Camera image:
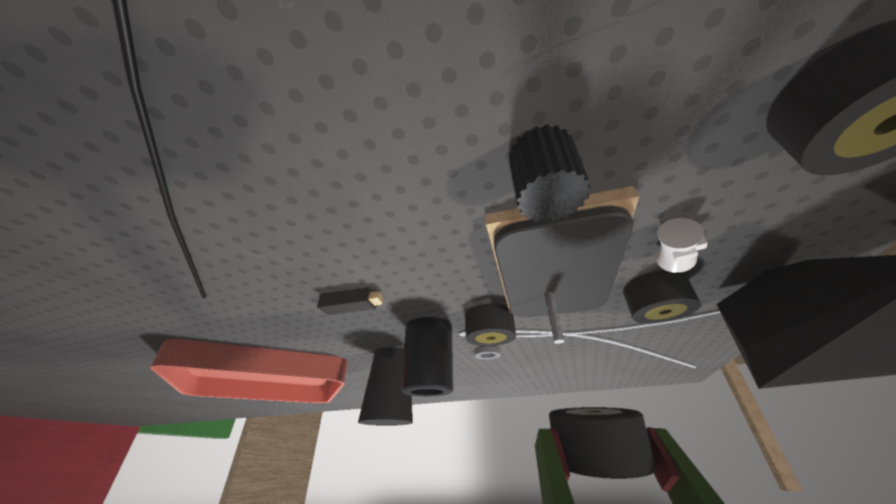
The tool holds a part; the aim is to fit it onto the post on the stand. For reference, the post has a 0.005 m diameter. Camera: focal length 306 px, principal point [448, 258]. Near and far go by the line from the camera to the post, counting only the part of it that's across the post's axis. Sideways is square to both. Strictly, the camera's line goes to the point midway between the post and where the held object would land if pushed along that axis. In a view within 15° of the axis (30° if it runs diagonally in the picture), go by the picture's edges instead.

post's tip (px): [559, 341]
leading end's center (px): [592, 411]
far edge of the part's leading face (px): [591, 406]
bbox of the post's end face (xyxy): [554, 340, 564, 343]
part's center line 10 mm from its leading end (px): [598, 441]
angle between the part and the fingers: 38.7 deg
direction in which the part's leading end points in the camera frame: [-0.04, -0.93, 0.36]
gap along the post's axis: 33.0 mm
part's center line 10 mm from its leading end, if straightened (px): [600, 441]
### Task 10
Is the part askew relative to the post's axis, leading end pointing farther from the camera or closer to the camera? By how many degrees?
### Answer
13.0 deg closer
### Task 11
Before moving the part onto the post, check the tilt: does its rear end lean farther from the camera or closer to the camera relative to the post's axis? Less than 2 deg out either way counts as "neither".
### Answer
farther
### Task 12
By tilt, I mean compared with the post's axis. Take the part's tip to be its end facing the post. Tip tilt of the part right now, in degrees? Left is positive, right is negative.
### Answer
-3.3°
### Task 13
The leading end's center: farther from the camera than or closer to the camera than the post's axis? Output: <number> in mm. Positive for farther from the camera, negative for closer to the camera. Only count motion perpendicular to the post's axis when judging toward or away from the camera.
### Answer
-14.9
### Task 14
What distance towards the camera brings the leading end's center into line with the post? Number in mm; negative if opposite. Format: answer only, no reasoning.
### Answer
-14.9
